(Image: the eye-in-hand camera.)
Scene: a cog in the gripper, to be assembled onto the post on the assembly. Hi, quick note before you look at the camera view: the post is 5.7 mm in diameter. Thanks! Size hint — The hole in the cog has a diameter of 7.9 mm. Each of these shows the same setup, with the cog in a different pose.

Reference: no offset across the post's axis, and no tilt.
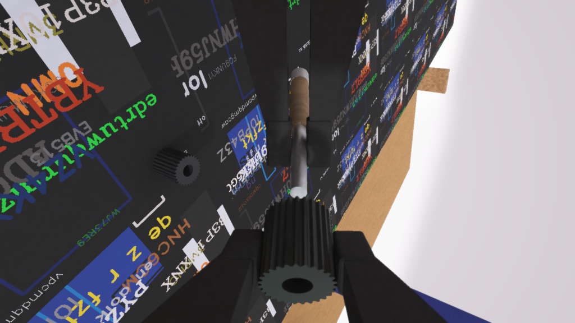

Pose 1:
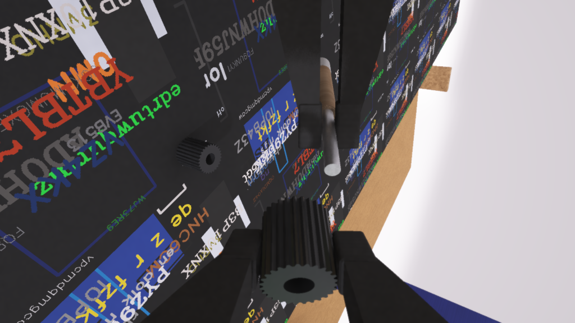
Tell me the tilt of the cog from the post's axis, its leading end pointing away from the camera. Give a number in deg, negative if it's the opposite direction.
0
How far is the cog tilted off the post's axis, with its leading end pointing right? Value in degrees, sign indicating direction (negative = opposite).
-3

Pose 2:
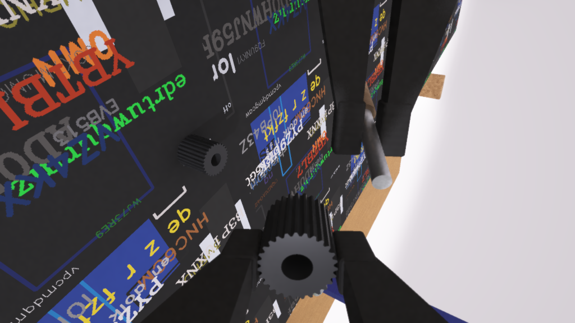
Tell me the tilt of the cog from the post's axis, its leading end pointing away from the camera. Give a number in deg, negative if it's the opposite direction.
20
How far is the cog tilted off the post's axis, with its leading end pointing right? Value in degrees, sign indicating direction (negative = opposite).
-3

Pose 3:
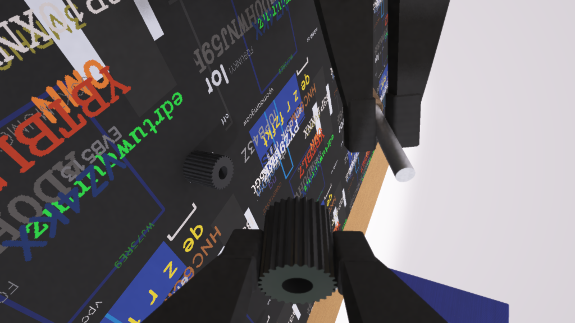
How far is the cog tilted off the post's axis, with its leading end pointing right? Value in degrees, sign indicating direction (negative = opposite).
6

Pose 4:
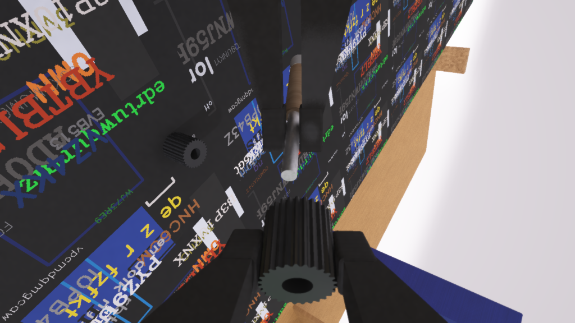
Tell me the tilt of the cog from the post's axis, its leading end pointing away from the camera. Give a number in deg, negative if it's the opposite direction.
3
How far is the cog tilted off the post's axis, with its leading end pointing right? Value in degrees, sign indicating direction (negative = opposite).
-2

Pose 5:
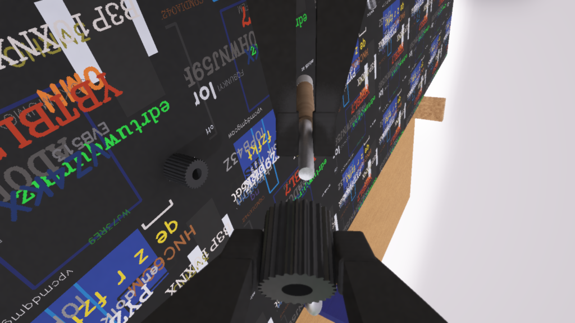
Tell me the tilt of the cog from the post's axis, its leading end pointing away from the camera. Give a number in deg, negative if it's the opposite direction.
-11
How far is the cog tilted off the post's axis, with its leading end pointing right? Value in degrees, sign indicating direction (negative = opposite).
1

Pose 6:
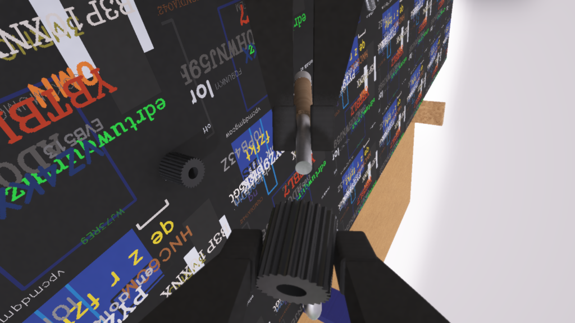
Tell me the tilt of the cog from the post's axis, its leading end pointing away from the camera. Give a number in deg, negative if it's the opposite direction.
-14
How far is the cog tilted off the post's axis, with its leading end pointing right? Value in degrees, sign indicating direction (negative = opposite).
9

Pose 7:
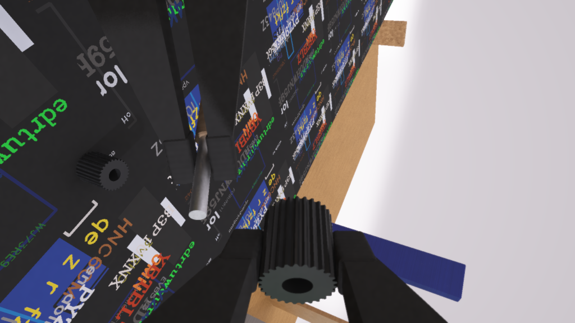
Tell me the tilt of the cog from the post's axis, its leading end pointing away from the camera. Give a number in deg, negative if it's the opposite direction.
6
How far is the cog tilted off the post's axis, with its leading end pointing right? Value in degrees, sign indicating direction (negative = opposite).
8
